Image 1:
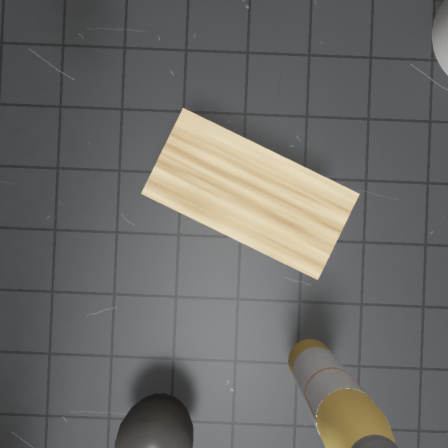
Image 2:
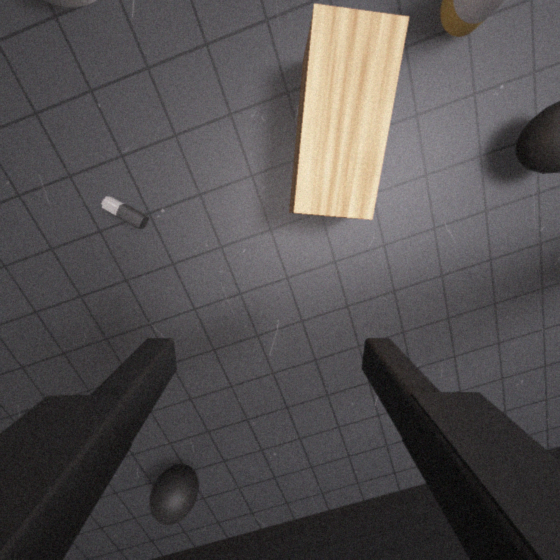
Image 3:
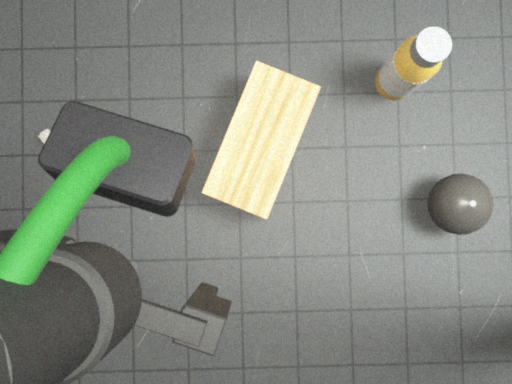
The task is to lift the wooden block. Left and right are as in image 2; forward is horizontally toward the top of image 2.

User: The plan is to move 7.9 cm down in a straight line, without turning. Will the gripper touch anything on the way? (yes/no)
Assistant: no
